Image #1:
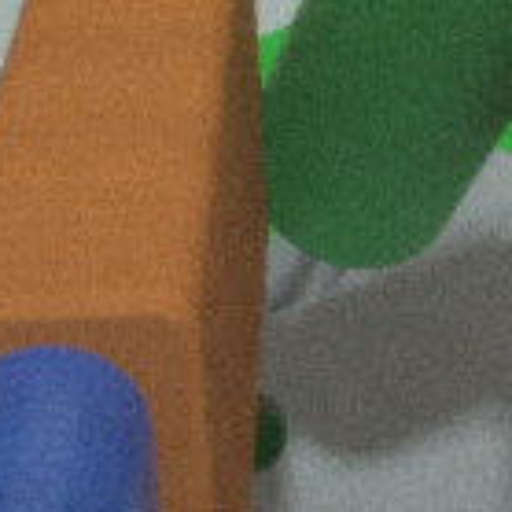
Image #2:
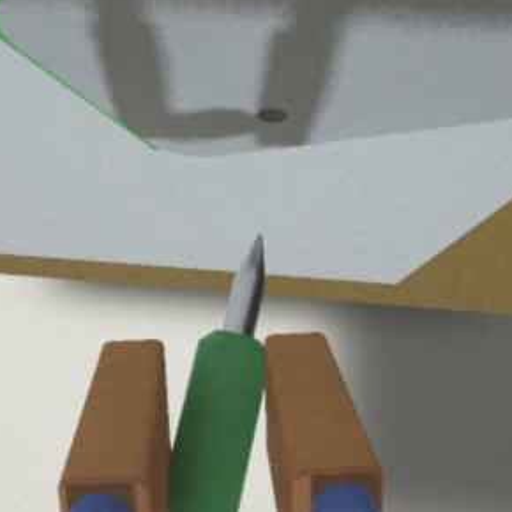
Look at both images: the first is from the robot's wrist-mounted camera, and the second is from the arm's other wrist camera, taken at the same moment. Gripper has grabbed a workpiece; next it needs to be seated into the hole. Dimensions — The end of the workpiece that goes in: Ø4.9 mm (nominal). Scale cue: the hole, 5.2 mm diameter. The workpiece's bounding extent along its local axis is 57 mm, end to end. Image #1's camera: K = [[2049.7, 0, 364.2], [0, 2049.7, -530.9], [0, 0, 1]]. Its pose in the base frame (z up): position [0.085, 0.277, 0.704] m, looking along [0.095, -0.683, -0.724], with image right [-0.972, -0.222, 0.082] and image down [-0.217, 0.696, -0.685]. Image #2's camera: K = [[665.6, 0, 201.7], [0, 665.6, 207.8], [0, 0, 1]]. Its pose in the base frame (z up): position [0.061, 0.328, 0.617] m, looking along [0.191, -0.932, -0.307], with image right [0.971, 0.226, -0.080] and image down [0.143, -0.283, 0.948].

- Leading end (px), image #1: [276, 304]
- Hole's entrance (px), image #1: [246, 431]
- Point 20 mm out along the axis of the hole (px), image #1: [261, 308]
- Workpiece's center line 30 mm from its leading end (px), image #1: [414, 42]
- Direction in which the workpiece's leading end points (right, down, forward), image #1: [-0.24, 0.68, 0.69]
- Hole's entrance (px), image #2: [272, 115]
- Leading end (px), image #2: [260, 235]
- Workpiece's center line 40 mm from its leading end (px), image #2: [199, 504]
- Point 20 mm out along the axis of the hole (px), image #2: [265, 231]
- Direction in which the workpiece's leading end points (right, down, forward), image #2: [0.24, -0.93, 0.28]
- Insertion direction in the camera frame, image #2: [0.08, -0.95, 0.31]
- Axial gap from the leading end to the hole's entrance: 20.7 mm
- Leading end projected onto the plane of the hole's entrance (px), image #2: [267, 115]
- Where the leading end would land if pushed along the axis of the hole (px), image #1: [260, 431]
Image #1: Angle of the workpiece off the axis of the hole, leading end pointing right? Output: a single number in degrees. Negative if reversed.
-9
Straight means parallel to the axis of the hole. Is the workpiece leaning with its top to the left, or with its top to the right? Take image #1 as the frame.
Top to the right
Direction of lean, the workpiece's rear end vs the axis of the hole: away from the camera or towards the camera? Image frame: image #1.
Away
